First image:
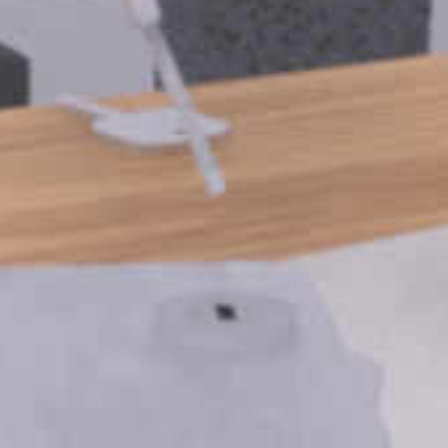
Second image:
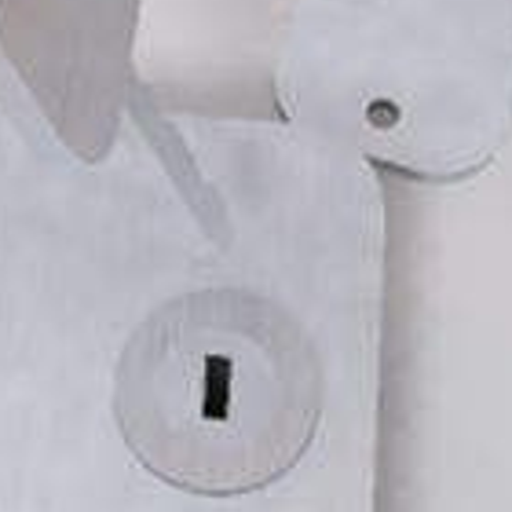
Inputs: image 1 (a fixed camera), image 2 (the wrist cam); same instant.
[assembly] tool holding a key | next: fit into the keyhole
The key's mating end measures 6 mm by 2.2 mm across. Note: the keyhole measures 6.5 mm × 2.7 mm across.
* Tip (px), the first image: (218, 192)
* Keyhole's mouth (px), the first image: (225, 312)
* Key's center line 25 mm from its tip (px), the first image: (151, 32)
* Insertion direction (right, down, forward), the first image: [0.05, 0.92, 0.38]
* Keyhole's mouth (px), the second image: (216, 387)
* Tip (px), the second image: (221, 245)
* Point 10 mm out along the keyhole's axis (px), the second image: (217, 356)
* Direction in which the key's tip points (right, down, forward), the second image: [0.41, 0.63, 0.66]
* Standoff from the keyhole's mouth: 15.3 mm
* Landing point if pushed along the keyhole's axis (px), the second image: (220, 299)
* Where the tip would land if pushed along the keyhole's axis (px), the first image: (216, 291)

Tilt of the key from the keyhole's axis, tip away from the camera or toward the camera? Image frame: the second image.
Toward

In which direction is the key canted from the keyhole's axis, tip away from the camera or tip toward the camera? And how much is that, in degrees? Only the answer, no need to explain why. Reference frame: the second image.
Toward, 16 deg

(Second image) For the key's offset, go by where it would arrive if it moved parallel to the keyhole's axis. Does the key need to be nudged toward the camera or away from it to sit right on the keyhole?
Toward it

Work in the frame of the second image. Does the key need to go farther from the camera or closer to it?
Closer to the camera, by 9.0 mm.

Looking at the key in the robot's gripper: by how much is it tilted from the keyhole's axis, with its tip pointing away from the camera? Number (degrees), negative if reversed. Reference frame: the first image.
-11

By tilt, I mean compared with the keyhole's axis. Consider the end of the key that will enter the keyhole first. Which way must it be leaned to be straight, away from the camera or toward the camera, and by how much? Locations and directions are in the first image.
Away from the camera, 11°
